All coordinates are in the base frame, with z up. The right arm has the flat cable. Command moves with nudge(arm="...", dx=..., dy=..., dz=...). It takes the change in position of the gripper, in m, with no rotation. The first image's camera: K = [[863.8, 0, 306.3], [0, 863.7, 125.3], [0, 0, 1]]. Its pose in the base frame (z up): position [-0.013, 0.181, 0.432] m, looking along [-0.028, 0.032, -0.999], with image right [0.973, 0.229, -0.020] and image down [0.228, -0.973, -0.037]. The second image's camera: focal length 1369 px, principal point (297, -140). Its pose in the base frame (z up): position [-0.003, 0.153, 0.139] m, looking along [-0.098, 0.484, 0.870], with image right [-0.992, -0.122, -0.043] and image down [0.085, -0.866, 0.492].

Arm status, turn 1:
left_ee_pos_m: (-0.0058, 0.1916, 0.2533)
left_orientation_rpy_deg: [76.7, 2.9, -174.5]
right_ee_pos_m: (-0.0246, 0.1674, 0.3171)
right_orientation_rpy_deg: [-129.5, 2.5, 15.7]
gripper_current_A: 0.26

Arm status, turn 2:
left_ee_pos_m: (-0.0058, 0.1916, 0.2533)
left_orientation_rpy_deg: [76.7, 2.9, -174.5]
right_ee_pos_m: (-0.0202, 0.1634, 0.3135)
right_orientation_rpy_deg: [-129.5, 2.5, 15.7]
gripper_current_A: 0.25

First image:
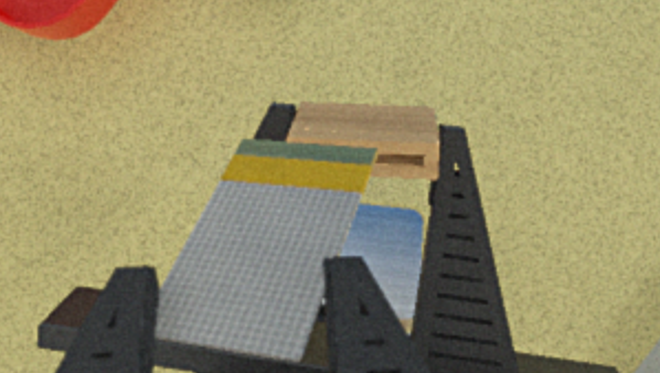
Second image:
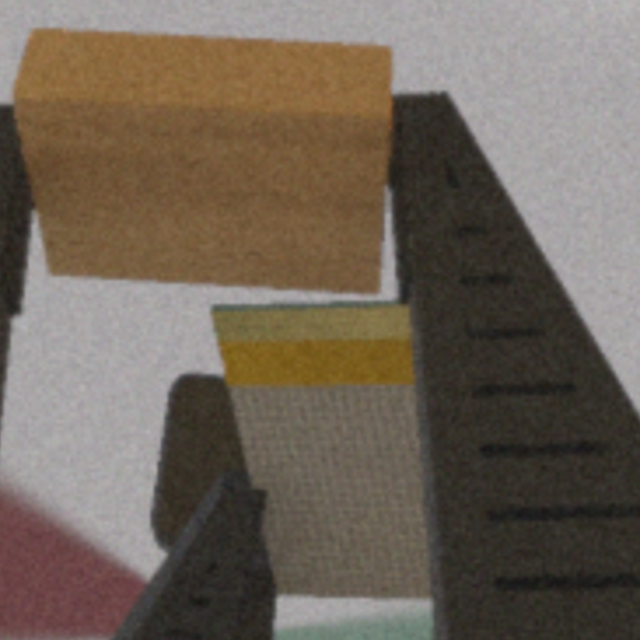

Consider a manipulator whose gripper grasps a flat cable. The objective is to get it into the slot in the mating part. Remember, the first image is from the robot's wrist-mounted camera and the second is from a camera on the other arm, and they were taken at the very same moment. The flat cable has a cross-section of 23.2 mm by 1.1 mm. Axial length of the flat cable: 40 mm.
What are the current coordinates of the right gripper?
(-0.0202, 0.1634, 0.3135)
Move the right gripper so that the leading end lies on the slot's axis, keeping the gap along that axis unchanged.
nudge(arm="right", dx=0.0100, dy=-0.0093, dz=-0.0036)
